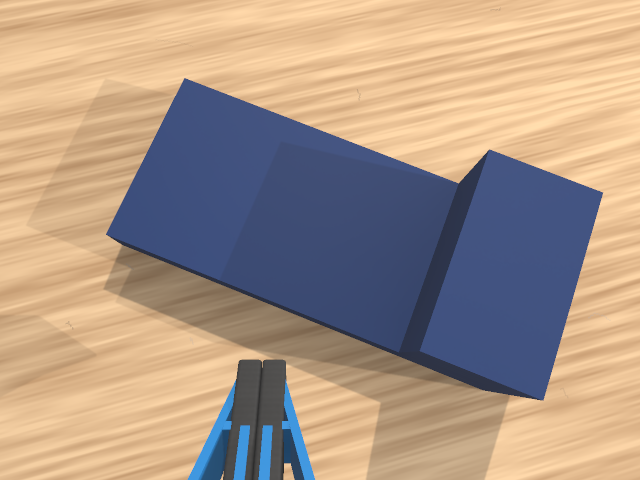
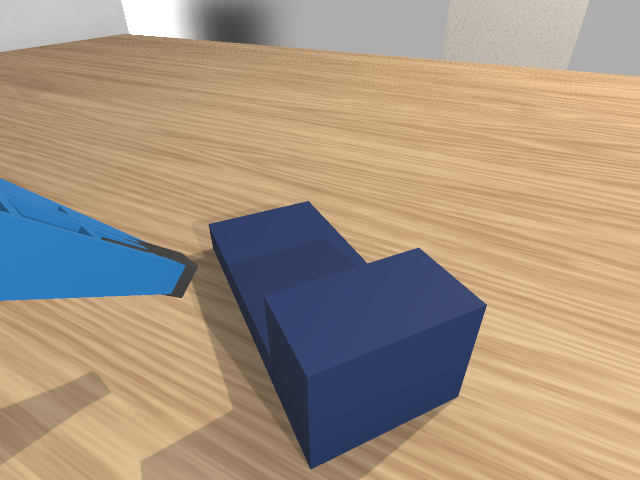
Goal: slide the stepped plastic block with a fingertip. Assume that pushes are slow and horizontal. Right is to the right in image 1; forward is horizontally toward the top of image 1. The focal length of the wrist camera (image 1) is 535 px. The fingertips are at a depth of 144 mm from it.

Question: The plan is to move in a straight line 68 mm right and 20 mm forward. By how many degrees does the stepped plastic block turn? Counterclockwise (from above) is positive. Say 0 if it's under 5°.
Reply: 30

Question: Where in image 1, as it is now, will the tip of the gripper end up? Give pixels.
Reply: (507, 302)

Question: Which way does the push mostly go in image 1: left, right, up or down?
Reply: right
